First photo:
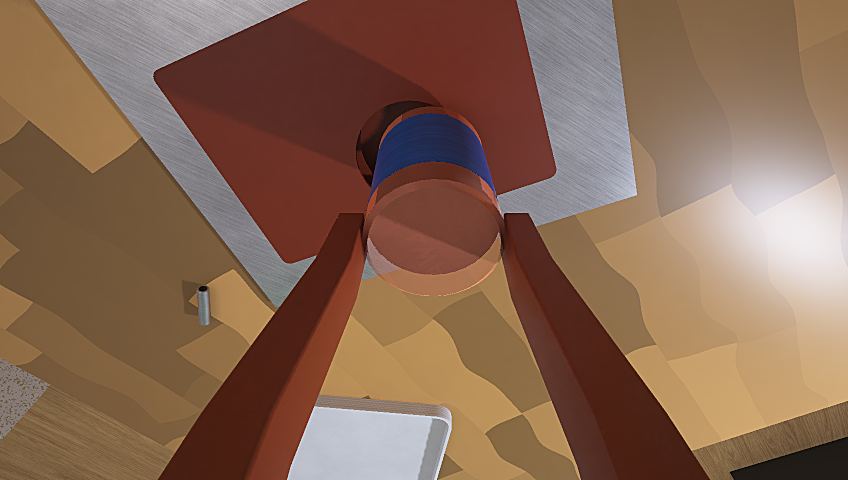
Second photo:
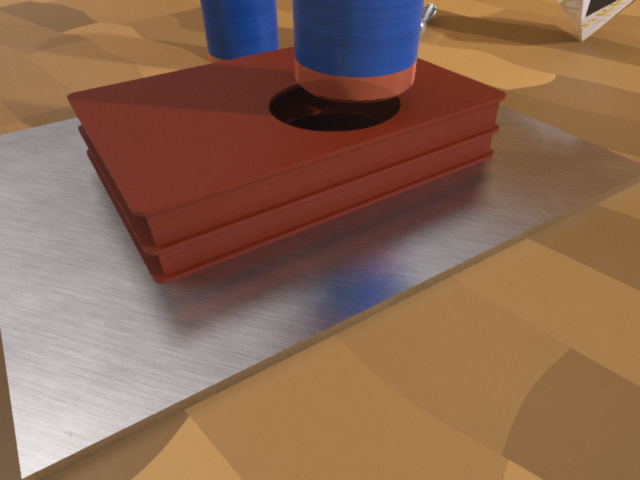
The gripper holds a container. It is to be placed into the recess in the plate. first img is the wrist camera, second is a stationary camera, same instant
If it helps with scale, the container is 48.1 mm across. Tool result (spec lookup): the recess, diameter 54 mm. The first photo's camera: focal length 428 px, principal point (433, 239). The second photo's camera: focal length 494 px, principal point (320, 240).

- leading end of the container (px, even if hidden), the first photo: (430, 156)
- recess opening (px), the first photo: (411, 157)
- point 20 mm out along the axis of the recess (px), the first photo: (410, 174)
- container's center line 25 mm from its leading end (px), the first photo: (431, 181)
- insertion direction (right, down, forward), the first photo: [-0.01, -0.55, 0.83]
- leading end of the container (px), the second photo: (354, 80)
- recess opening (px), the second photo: (334, 102)
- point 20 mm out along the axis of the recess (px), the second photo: (334, 52)
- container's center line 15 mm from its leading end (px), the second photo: (356, 42)
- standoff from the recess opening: 7.3 mm
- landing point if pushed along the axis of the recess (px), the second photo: (354, 97)
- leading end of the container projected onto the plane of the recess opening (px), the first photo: (430, 150)

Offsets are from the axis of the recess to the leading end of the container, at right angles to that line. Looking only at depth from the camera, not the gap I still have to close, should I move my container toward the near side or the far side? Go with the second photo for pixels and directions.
Toward the near side.

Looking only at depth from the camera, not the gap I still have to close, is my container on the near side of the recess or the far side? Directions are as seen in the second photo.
It's on the far side.

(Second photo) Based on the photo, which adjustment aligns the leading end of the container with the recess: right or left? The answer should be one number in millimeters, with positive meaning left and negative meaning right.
+8.1

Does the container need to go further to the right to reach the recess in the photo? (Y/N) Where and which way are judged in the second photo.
N

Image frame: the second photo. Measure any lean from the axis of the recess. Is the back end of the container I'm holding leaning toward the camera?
Yes.

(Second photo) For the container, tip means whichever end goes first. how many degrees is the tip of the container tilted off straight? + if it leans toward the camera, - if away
-2°

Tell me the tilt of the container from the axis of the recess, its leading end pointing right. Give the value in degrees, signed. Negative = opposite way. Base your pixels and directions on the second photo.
-1

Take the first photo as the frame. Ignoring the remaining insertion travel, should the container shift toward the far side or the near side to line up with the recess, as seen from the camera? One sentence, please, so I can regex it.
It should shift toward the far side.

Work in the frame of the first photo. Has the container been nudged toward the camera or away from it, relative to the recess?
Toward it
